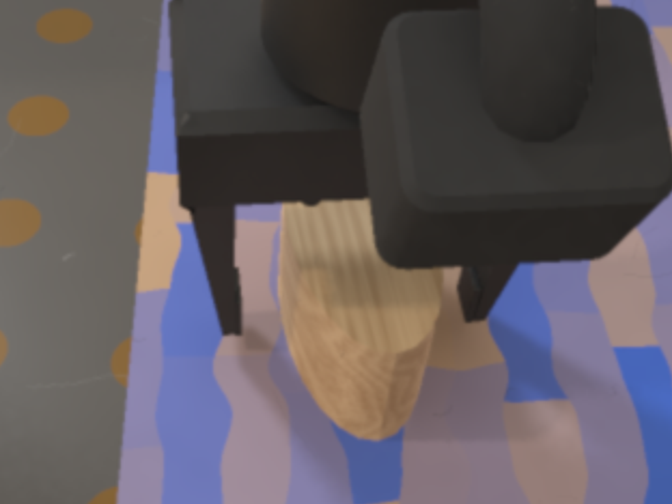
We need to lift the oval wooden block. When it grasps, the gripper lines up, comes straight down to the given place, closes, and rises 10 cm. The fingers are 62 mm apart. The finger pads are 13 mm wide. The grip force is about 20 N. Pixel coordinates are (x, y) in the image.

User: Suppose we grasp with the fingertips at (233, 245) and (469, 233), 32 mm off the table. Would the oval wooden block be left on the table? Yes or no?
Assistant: No
